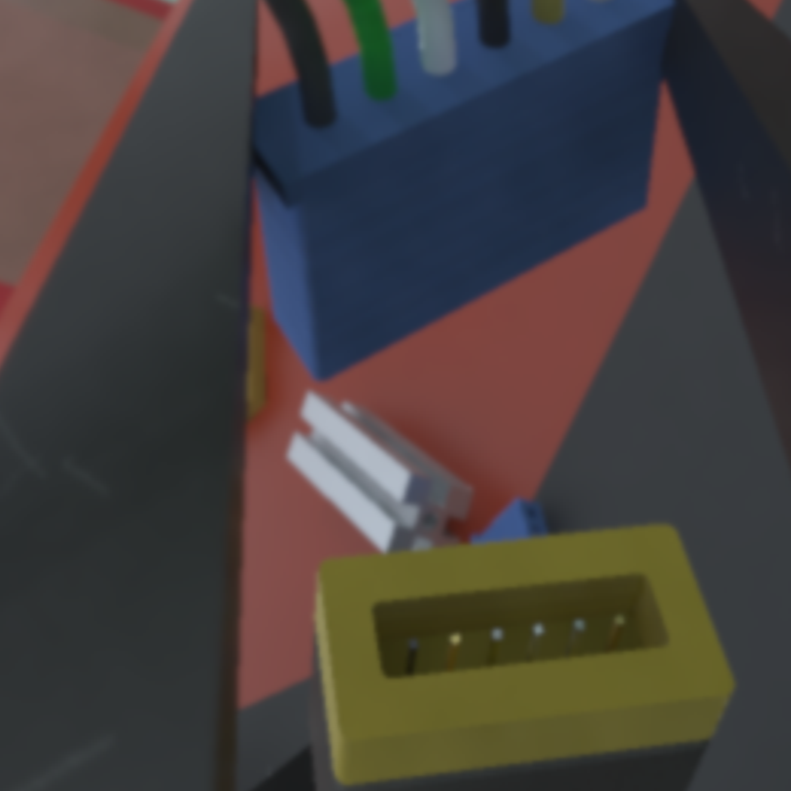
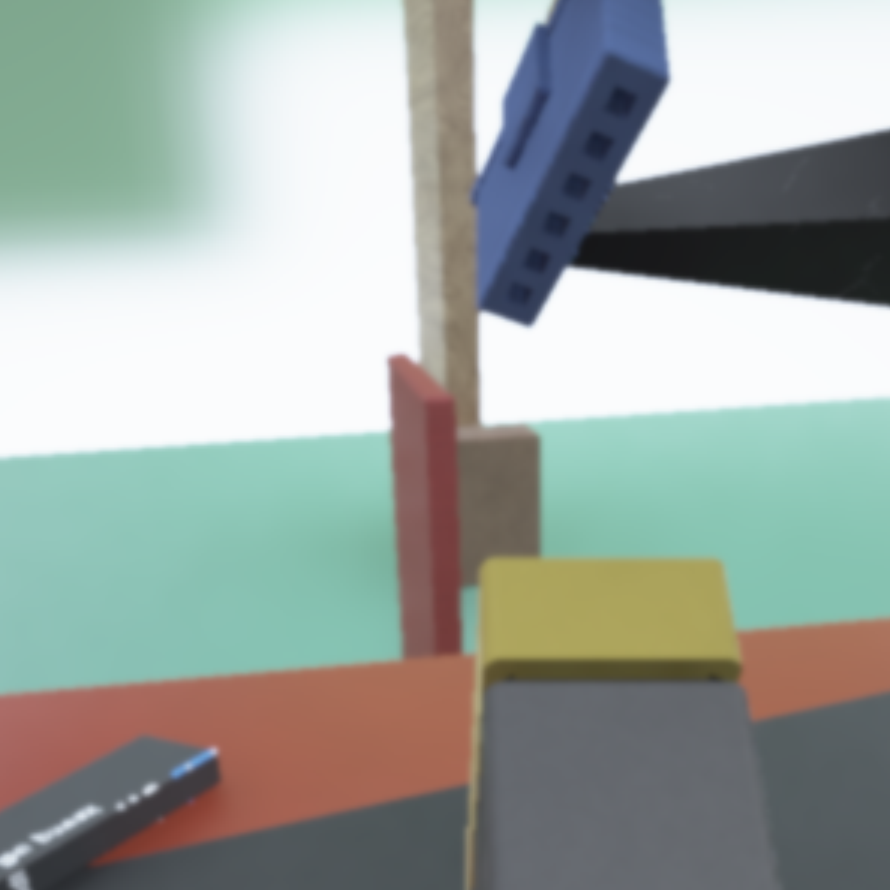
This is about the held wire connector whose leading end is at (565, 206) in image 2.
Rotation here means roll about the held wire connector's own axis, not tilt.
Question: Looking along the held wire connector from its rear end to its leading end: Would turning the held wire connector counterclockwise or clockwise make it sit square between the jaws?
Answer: clockwise
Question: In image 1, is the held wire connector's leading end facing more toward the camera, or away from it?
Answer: away
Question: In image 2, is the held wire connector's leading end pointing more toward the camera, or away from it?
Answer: toward
